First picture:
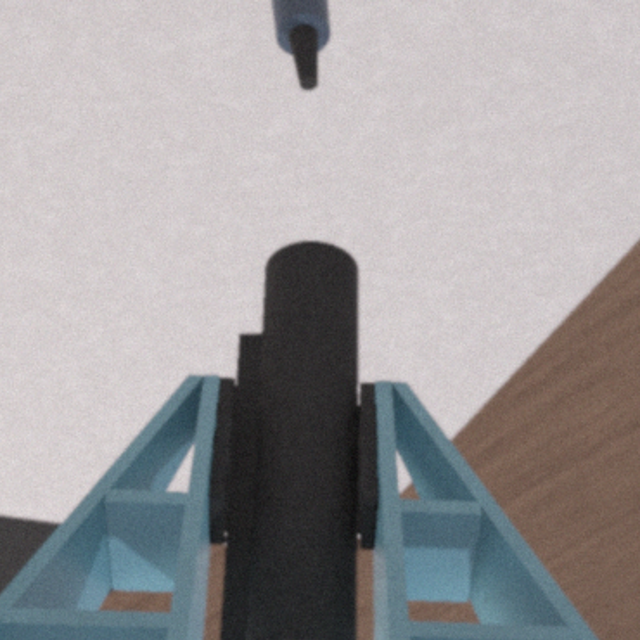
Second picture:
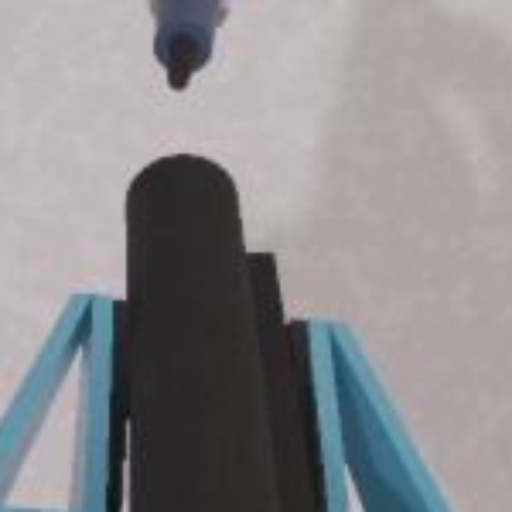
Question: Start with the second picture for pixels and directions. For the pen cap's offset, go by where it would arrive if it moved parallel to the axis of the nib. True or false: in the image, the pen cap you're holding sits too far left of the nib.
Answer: False

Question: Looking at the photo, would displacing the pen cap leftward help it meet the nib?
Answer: Yes

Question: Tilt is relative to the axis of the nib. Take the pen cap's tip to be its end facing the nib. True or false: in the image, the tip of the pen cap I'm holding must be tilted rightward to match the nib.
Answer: True

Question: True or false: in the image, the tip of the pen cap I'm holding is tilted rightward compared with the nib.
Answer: False

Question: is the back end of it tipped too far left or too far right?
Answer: right

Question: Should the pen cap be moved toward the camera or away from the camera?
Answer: away from the camera

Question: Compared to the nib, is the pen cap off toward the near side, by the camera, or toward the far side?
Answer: Toward the near side, 2 mm.

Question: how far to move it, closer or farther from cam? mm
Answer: farther, 2 mm
